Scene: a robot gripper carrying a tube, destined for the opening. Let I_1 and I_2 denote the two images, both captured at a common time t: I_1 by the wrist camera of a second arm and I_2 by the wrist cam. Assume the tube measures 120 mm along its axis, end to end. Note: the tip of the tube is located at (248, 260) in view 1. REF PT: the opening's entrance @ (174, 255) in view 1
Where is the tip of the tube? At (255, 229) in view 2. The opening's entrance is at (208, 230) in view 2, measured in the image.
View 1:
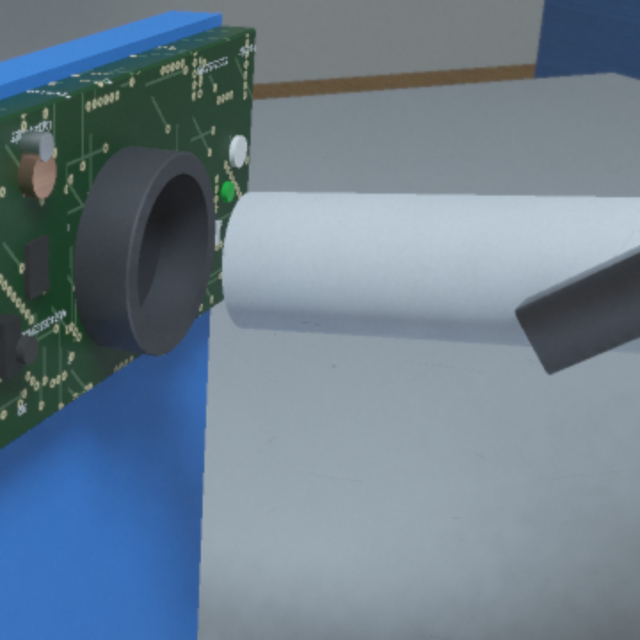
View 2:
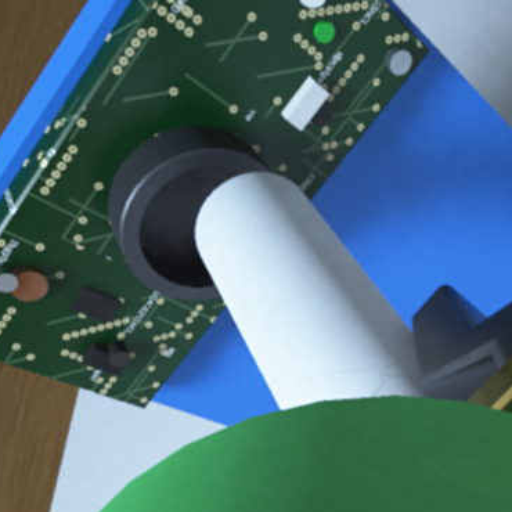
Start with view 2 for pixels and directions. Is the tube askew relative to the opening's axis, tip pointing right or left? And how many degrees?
0.8° right
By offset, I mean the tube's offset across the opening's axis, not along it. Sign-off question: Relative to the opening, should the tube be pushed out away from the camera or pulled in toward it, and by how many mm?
Out away from the camera, 2.0 mm
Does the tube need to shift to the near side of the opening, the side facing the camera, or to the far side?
far
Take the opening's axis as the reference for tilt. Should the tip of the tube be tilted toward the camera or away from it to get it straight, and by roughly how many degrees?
Toward the camera, 5.2°
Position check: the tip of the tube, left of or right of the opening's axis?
Right
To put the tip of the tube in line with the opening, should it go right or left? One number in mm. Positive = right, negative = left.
-8.9
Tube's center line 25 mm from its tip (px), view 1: (375, 265)
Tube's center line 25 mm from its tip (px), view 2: (293, 287)
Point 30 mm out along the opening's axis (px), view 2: (254, 306)
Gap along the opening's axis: 11.5 mm
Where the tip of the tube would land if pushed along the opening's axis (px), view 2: (238, 203)
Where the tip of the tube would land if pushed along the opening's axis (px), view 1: (194, 253)
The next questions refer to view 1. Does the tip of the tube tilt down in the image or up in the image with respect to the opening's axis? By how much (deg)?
5.3° down
